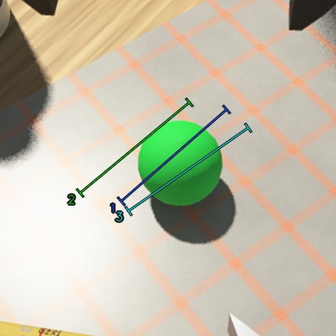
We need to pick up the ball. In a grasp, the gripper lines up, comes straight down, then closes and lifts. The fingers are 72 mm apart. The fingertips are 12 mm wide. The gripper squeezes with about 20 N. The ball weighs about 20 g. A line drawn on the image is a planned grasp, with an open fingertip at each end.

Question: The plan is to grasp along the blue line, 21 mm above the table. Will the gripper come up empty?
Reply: No.
